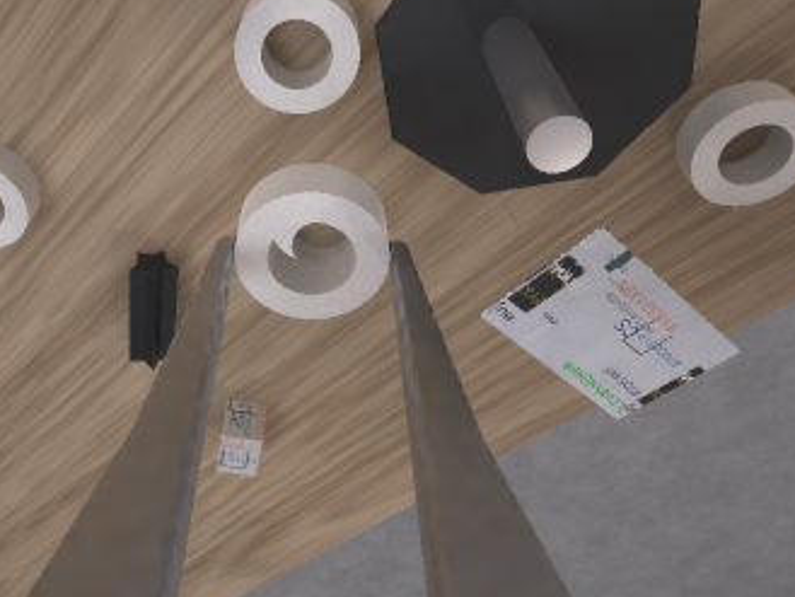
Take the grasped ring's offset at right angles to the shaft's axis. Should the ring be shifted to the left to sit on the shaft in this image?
No
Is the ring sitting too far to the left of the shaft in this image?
Yes
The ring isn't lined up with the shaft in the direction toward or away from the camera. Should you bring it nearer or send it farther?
Nearer
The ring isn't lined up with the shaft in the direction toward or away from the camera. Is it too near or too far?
Too far
